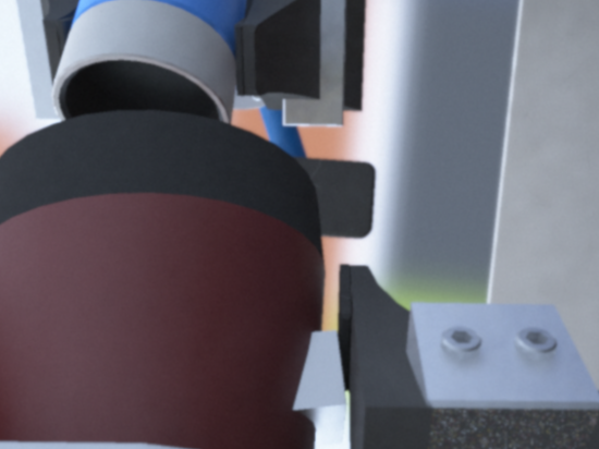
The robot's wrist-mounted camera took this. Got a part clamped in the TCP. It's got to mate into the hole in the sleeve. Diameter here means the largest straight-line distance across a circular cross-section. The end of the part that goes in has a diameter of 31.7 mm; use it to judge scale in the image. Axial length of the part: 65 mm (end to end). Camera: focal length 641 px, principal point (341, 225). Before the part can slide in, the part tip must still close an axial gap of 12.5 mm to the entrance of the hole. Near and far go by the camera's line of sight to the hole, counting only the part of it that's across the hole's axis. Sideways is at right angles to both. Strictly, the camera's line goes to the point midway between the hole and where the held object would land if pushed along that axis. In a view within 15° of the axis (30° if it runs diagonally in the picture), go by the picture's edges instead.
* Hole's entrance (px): (143, 118)
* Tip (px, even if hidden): (164, 153)
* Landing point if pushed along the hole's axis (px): (173, 104)
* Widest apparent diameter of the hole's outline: 158 px
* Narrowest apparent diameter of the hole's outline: 94 px
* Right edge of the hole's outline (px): (218, 135)
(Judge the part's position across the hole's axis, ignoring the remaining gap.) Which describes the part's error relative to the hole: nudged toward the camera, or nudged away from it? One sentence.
It's nudged toward the camera.
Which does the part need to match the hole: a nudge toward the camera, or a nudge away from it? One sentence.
It needs a nudge away from the camera.
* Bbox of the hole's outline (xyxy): [64, 63, 219, 162]
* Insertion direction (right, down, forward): [0.01, -0.86, 0.51]
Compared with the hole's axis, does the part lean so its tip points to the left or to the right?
Left
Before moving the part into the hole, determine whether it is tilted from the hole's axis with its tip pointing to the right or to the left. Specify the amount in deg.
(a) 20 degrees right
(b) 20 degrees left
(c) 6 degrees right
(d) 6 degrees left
d
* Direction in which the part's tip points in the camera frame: [-0.11, -0.85, 0.51]
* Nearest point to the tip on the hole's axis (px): (133, 166)
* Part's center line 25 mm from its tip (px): (159, 265)
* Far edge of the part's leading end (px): (157, 186)
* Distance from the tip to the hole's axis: 8.5 mm
